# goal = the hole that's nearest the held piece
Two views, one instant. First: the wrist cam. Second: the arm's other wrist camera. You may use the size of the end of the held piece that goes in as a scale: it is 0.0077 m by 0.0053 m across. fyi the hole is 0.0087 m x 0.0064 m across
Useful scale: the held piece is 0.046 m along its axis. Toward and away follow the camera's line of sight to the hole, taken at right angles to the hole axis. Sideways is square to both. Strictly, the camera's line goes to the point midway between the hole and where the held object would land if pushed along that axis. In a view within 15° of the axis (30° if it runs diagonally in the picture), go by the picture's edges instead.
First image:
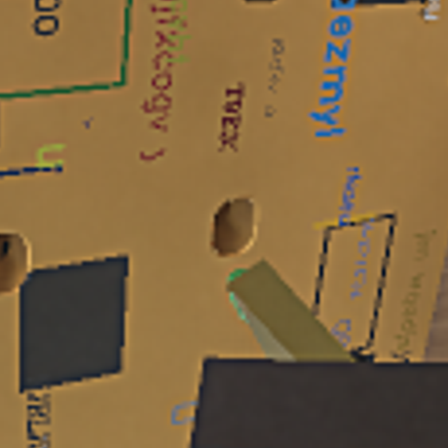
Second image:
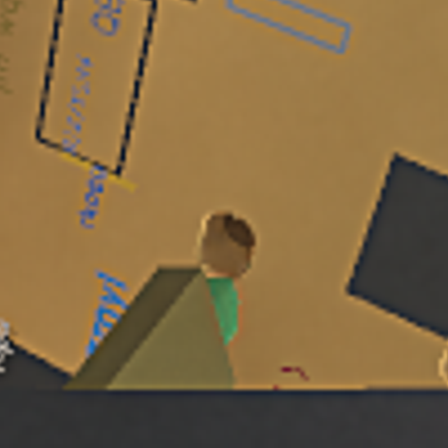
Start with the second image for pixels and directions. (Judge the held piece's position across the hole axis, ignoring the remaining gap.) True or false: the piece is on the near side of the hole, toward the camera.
True
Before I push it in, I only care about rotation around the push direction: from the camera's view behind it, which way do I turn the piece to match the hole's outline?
Clockwise
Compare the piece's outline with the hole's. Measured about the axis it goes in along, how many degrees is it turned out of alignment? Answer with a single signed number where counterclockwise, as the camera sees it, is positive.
+29 degrees
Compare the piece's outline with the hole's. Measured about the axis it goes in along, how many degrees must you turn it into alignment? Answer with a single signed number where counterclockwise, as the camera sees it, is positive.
-29 degrees
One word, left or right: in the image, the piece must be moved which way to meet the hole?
left
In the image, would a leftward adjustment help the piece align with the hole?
Yes
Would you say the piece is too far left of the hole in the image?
No
